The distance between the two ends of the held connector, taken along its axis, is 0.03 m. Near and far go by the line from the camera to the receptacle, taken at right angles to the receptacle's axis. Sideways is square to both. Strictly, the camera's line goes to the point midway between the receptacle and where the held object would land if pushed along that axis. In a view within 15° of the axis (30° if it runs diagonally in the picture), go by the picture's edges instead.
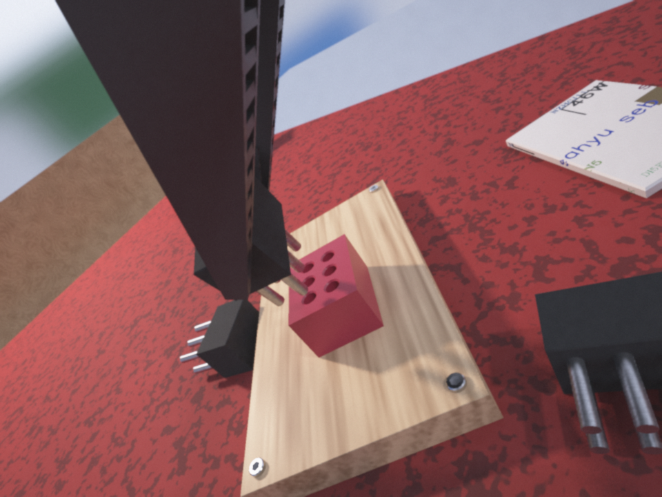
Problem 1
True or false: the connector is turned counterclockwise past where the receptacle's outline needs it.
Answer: False

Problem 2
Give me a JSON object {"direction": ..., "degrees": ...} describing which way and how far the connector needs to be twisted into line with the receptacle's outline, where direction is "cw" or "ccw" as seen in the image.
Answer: {"direction": "ccw", "degrees": 4.9}

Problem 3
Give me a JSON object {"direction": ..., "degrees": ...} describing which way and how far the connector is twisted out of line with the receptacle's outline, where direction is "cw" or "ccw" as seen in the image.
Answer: {"direction": "cw", "degrees": 4.9}

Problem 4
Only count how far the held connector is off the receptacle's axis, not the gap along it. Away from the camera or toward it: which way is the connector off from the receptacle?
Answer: toward

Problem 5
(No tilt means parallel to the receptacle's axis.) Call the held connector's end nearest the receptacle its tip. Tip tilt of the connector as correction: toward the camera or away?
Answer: As correction, the tip should be tilted 17.2° toward the camera.

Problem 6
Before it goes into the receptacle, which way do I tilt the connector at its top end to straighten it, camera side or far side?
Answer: Far side

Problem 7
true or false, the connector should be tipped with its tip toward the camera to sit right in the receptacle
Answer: true

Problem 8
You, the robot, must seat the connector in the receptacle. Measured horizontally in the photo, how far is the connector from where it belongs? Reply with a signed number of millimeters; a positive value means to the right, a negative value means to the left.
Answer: -7 mm
